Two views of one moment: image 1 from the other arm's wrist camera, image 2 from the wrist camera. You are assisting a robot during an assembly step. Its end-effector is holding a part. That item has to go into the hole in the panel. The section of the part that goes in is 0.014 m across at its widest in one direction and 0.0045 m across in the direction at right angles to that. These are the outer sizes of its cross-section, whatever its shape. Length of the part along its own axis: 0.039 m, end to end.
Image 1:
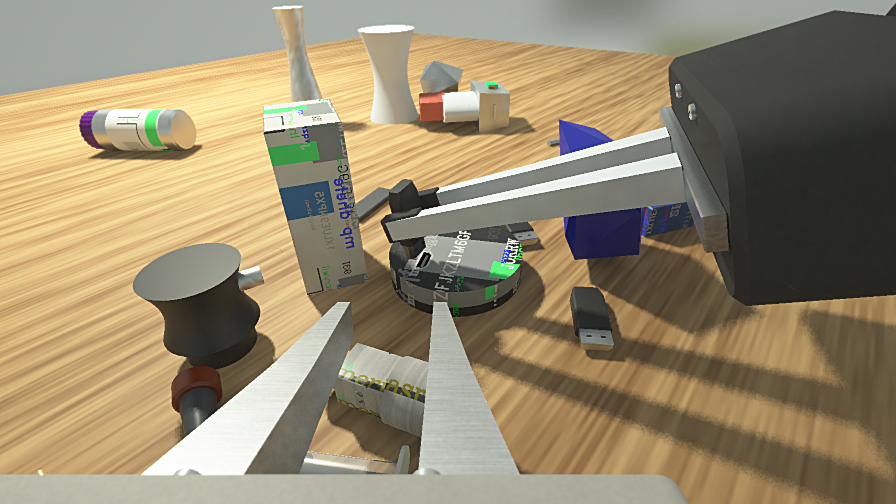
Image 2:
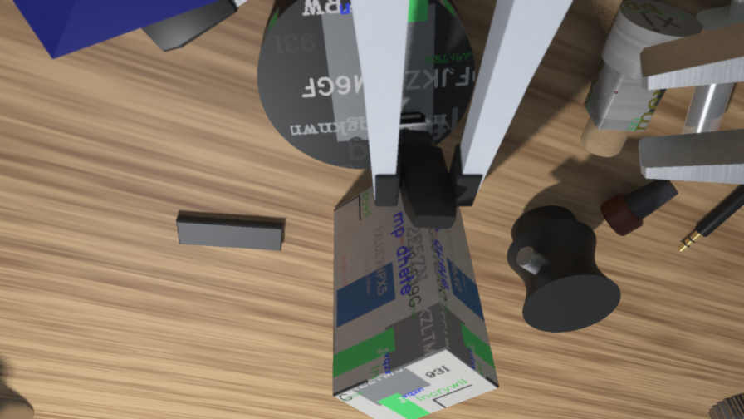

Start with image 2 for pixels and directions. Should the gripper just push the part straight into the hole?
Not yet. Swing the part's rear end 4° left and 8° towards the camera, pivoting on its tip. Turn it 16° counterclockwise, as seen from its rear end. Move the part 1.8 mm left and 2.8 mm towards the camera. Then push it straight in.
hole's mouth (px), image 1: [424, 260]
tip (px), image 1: [417, 251]
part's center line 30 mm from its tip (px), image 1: [404, 202]
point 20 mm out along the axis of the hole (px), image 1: [422, 227]
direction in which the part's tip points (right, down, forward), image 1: [0.17, 0.79, 0.58]
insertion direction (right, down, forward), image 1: [0.03, 0.83, 0.56]
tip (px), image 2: [412, 134]
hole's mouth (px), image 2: [405, 118]
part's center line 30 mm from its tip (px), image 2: [428, 199]
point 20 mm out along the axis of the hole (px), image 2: [410, 153]
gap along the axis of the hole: 6.2 mm
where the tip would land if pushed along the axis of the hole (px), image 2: [411, 123]
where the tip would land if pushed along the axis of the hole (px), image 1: [418, 261]
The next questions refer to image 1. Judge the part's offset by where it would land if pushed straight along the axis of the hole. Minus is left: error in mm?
-3.1 mm
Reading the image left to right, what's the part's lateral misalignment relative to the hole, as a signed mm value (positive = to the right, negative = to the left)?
-3.1 mm
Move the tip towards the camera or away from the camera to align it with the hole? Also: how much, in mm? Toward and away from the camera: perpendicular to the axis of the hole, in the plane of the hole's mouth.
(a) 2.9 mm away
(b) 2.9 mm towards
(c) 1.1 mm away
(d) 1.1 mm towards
c
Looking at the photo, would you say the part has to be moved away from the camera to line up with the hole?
Yes
